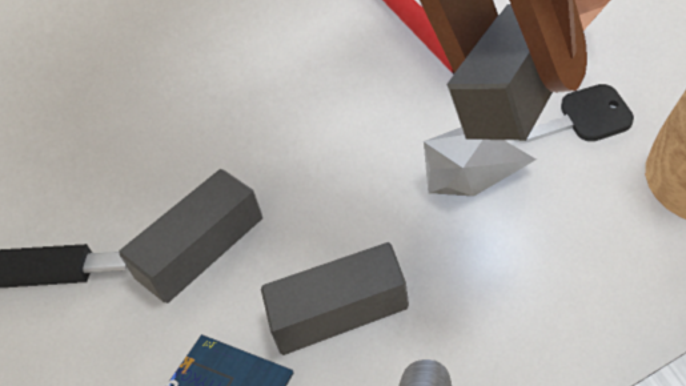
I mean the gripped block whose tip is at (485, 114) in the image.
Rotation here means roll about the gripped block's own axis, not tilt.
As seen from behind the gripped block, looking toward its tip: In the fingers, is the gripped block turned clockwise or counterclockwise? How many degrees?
6° counterclockwise
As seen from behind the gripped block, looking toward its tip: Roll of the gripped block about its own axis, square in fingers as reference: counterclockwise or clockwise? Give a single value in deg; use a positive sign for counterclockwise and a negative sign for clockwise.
6
